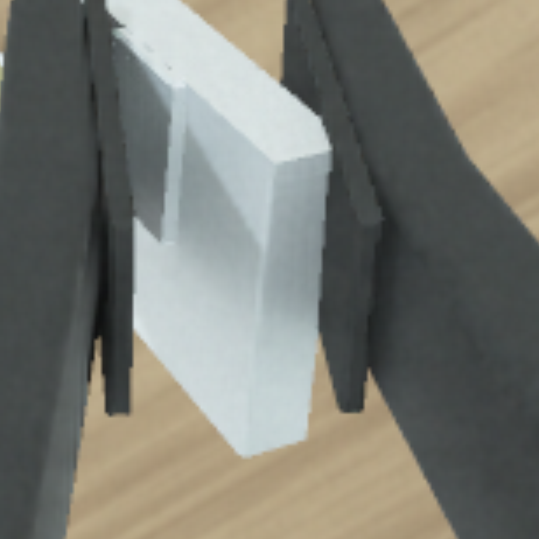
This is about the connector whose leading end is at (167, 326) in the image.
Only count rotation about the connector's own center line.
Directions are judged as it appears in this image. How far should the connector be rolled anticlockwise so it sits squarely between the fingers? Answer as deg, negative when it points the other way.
-24.1
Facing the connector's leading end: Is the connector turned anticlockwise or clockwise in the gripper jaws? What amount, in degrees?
Clockwise, 24.1°
